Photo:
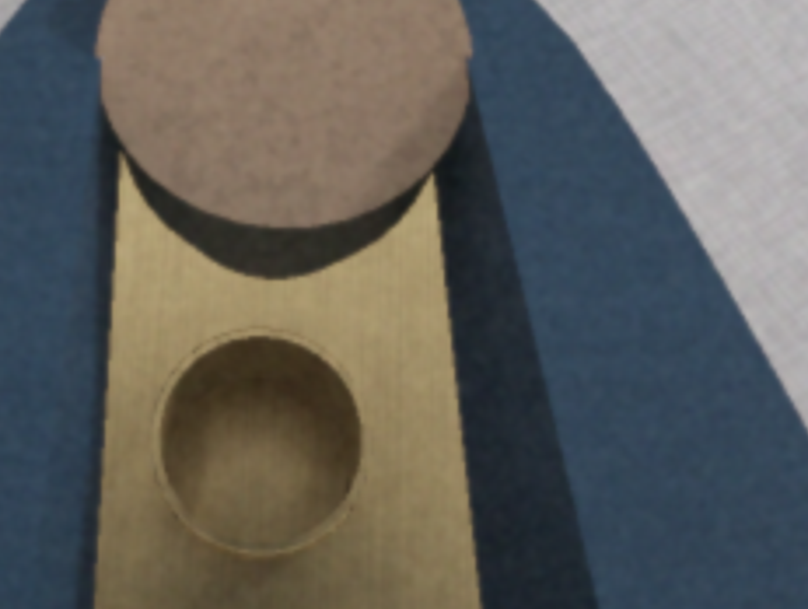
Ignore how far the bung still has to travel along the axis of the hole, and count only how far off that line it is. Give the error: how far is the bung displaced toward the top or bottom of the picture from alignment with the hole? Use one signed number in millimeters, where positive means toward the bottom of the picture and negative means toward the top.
-12 mm
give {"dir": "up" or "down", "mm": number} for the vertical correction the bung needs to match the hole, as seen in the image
{"dir": "down", "mm": 12}
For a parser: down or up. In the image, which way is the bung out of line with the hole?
up
